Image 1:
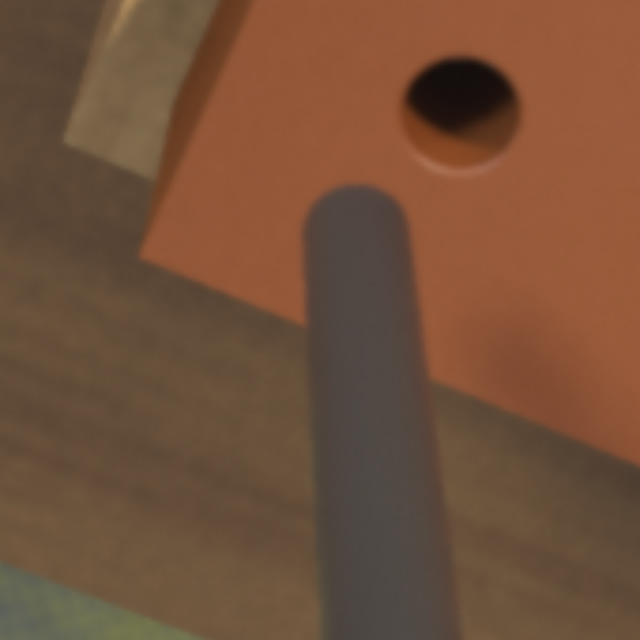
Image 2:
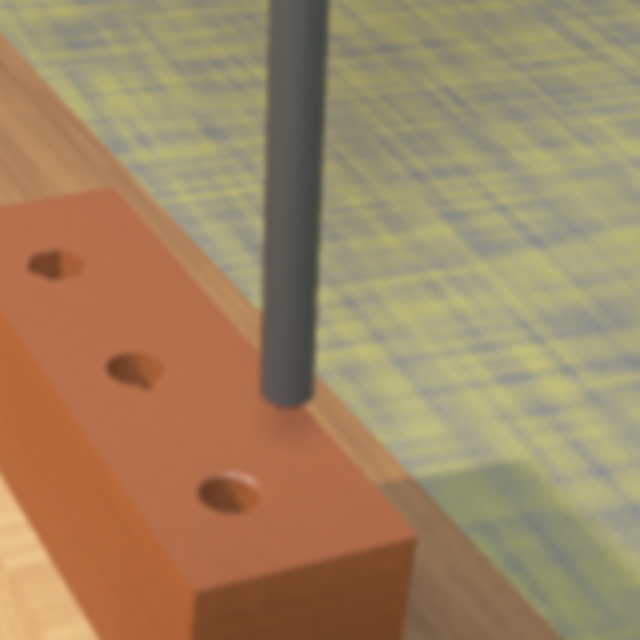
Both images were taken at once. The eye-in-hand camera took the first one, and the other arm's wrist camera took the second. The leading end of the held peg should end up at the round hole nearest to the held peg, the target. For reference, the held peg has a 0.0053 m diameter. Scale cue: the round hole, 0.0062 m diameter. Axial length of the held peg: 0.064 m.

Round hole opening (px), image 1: [460, 115]
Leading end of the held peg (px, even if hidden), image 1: [355, 229]
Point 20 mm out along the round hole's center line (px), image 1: [460, 262]
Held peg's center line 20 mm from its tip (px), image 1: [370, 392]
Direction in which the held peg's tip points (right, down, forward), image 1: [-0.06, -0.43, 0.90]
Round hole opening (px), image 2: [229, 493]
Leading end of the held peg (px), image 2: [286, 398]
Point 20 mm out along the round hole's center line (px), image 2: [244, 326]
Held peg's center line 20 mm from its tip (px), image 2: [292, 214]
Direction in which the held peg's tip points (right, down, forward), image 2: [0.04, 0.89, 0.46]
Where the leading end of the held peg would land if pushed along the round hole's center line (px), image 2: [275, 512]
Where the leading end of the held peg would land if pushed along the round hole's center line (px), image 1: [362, 130]

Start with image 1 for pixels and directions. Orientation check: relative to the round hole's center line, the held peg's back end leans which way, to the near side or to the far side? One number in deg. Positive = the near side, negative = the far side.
1

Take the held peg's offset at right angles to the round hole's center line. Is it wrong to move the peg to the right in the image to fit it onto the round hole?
No

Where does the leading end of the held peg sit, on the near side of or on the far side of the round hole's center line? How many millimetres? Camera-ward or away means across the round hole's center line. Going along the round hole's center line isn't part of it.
Far side, 1.0 mm

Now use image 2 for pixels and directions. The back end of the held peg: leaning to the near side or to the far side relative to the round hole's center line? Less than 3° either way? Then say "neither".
neither

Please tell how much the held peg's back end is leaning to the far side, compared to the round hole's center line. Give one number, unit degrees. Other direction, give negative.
1
